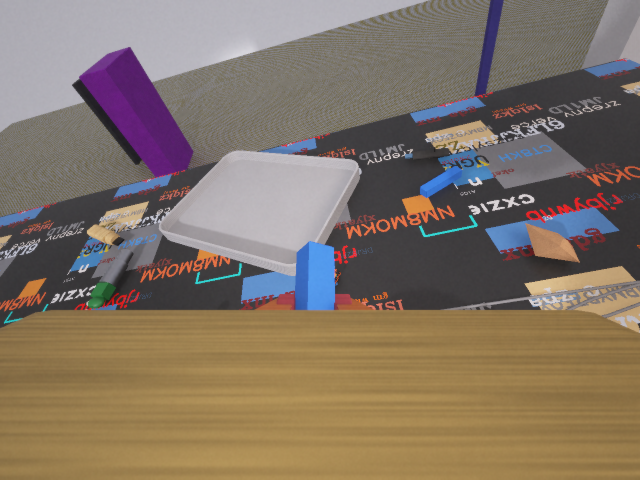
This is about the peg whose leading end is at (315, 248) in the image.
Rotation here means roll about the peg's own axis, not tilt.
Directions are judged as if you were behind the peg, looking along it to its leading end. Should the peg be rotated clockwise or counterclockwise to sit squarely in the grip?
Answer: Counterclockwise

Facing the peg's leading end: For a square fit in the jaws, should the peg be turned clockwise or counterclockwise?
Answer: Clockwise

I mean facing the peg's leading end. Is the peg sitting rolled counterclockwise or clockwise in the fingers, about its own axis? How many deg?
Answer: Counterclockwise, 28 deg

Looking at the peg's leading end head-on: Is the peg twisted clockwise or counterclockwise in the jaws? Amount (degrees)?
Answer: Counterclockwise, 28 deg
